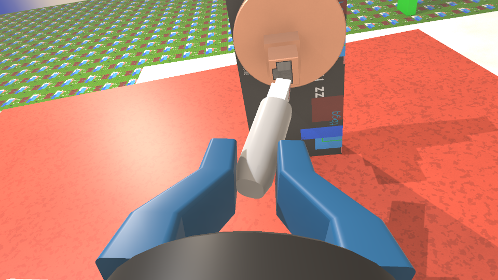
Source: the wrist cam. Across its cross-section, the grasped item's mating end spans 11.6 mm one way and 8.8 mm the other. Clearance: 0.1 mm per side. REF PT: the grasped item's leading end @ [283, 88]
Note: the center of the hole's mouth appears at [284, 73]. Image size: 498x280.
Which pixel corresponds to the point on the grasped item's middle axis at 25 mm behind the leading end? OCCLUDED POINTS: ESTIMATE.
[270, 126]

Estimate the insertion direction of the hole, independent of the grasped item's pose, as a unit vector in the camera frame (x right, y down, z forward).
[0.03, -0.62, 0.79]

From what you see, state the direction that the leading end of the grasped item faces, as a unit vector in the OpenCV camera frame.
[0.27, -0.73, 0.62]

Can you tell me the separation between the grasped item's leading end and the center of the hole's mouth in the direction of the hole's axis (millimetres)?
14

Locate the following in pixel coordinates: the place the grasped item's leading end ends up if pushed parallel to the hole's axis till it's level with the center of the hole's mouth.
[282, 74]

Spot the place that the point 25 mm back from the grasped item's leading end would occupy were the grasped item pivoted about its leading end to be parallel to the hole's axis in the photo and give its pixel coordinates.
[286, 118]

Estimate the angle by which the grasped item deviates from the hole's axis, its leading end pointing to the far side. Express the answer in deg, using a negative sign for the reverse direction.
-9

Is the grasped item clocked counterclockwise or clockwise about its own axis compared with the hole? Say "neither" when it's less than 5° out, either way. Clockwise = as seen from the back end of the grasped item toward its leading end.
clockwise

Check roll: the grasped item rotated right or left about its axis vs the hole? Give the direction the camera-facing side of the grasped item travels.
right

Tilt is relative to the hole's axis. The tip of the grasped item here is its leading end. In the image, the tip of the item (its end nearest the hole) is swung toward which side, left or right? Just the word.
right

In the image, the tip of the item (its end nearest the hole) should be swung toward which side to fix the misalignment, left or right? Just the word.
left
